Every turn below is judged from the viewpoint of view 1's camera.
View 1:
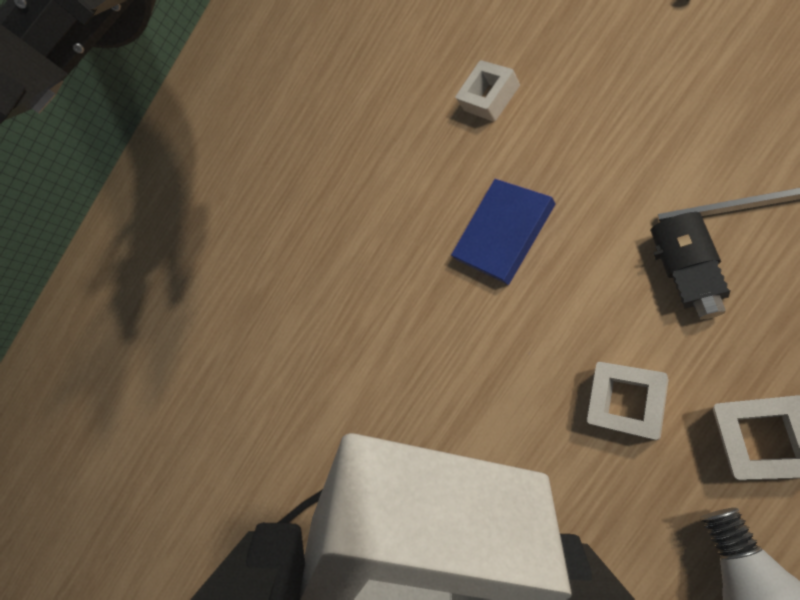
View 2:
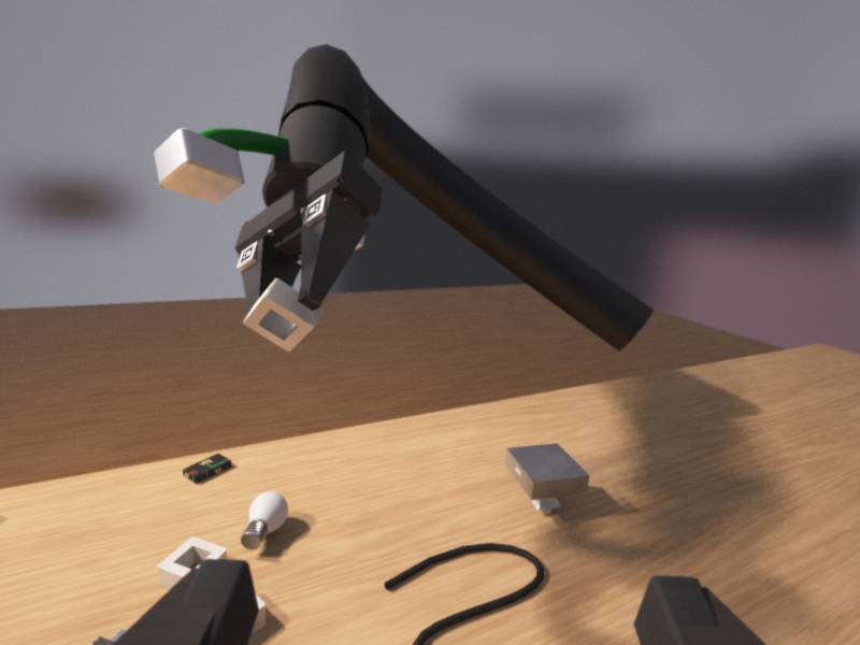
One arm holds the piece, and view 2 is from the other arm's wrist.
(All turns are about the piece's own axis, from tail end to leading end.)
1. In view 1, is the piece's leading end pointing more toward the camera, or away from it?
away
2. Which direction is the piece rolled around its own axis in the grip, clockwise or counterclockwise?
clockwise
